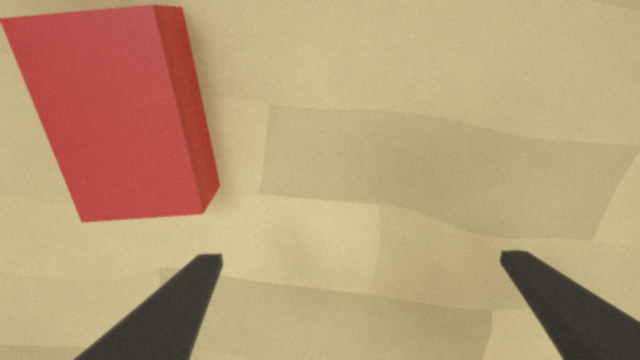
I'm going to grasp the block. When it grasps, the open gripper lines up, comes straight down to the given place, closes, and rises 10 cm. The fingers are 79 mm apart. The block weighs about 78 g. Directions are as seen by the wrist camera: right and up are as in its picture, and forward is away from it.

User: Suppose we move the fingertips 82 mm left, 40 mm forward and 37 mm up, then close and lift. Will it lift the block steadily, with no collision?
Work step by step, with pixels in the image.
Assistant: Open fingertips: (43, 142) and (241, 140)
Their height above the table: 8 mm
Way in: clear.
The fingers overlap it by 18 mm from their tips.
Width at the pads: 47 mm
Once gripped, the pads press on it head-on.
Weight: about 78 g
Center of mass: (130, 117), 11 mm horizontally from the middle of where it's gripped
The pads can hold that.
Answer: Yes

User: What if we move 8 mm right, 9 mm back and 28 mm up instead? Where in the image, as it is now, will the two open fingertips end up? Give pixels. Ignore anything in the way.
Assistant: (245, 160) and (550, 156)

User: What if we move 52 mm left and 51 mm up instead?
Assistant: (41, 80) and (317, 76)

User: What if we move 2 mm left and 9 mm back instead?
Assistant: (205, 265) and (508, 262)

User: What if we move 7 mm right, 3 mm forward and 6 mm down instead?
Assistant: (248, 275) and (518, 273)

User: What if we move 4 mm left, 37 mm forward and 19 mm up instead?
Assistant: (238, 188) and (442, 186)
